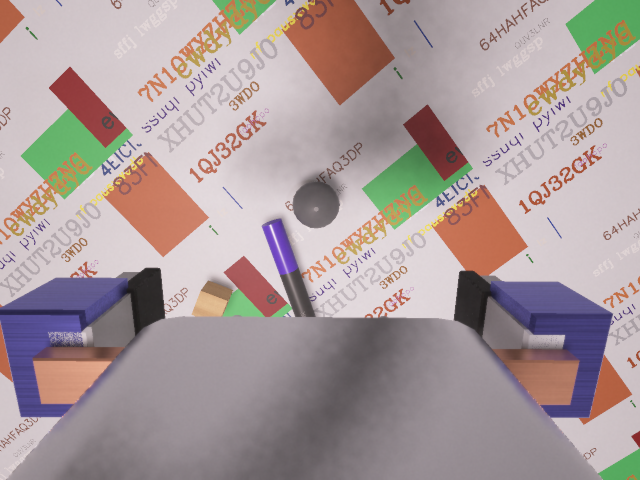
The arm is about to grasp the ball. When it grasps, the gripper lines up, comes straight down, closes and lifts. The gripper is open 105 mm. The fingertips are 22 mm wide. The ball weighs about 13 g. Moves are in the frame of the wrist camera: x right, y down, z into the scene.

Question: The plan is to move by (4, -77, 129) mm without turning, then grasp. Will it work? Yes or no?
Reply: No

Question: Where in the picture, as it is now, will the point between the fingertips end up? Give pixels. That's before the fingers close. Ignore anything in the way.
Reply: (320, 160)

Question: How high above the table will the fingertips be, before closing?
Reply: 21 mm

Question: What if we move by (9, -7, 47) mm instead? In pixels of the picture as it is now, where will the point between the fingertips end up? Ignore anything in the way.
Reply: (331, 270)

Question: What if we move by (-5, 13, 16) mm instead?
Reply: (299, 328)
